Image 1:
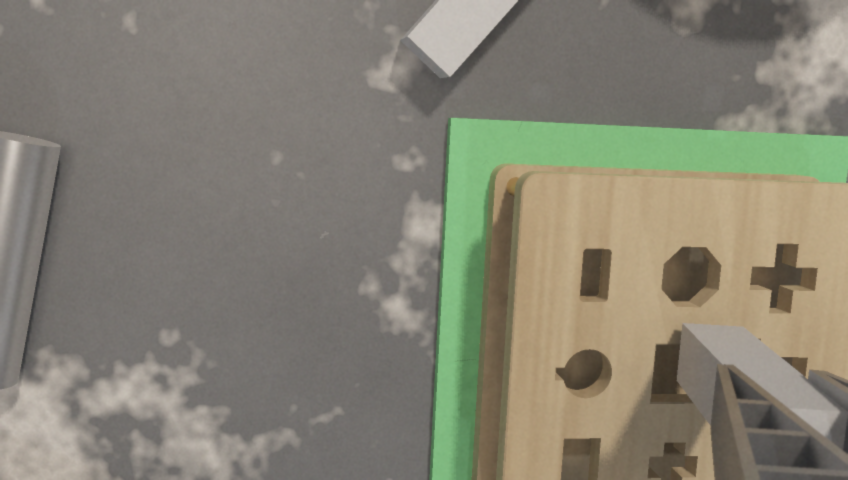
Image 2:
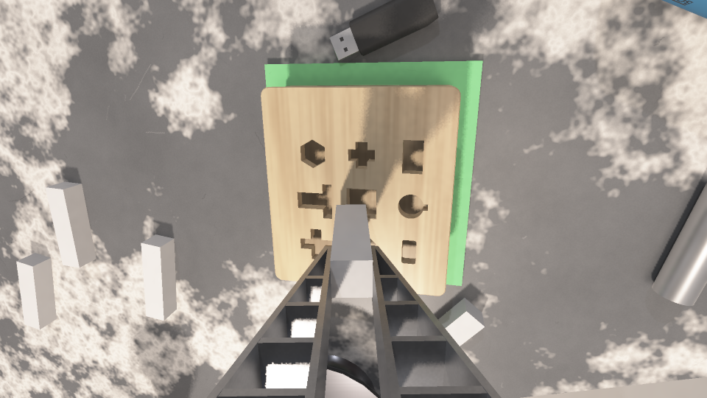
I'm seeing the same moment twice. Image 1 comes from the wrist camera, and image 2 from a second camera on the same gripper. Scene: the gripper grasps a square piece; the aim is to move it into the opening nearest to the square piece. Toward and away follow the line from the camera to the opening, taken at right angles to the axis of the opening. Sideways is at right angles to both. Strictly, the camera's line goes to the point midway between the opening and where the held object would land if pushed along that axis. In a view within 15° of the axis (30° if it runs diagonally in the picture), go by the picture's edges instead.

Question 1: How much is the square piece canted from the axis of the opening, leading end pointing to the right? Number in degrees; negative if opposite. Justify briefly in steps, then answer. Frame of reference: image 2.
Leading end at [351, 218]
50 mm back along its center line: [351, 268]
If it were straight, that would be at [322, 267]
The difference has a component of 25.6 px to the right
At about 2.8 px/mm, that's 25.6 / 2.8 = 9.1 mm
Its tail end leans asin(9.1 / 50) = 10° that way, so its leading end points to the left
=> -10
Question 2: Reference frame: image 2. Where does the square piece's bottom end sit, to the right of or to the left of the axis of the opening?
left
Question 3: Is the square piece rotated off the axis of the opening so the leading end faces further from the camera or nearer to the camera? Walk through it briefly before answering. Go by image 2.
Leading end at [351, 218]
50 mm back along its center line: [351, 268]
If it were straight, that would be at [322, 267]
The difference has a component of 12.7 px nearer to the camera
At about 2.42 px/mm, that's 12.7 / 2.42 = 5.2 mm
Its tail end leans asin(5.2 / 50) = 6° that way, so its leading end points further from the camera
=> further
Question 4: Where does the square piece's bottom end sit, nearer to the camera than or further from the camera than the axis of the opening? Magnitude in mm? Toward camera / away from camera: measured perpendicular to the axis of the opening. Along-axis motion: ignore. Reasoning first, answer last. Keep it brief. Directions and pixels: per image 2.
Image 2: leading end at [351, 218], opening at [361, 203]
Image 1: leading end at [709, 353], opening at [681, 373]
Let g be the gap along the axis, d the offset away from image 2's camera, and s the offset to the right in image 2
s ≈ -0.8 mm
In image 2 it looks 8.6 mm out along the axis: 0.36 g + 0.93 d + 0.01 s = 8.6
In image 1 it looks 2.5 mm out along the axis: 0.51 g - 0.05 d - 0.86 s = 2.5
Solving: g = 4.3 mm, d = 7.6 mm
=> 7.6 mm further
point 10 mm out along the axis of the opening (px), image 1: [701, 387]
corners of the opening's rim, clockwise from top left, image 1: [656, 344], [712, 344], [706, 402], [651, 402]
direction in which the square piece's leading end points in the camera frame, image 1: [0.06, -0.16, 0.99]
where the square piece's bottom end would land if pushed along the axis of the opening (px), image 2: [352, 215]
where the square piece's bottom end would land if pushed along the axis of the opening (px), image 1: [701, 348]
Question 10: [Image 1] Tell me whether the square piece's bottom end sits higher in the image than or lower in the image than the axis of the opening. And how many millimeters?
7.6 mm higher
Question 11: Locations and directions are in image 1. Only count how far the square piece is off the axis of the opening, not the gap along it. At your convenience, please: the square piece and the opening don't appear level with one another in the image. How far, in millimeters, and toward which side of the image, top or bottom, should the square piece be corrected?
Toward the bottom, 7.6 mm
